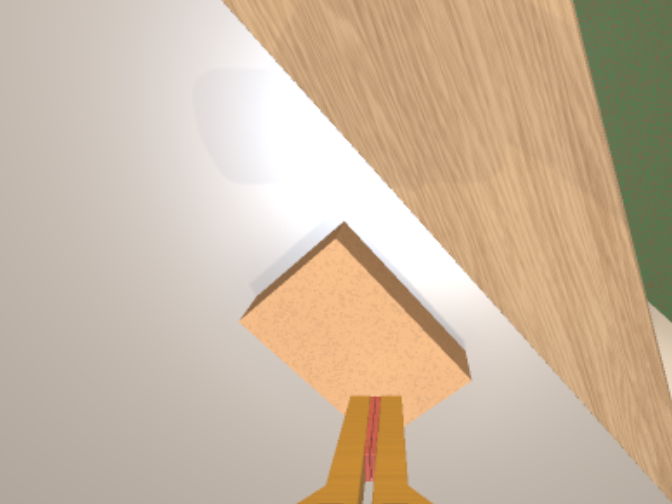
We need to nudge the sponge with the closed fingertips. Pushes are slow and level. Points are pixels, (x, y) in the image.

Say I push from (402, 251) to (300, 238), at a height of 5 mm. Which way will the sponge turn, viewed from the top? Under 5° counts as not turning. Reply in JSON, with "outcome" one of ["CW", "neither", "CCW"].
{"outcome": "CCW"}
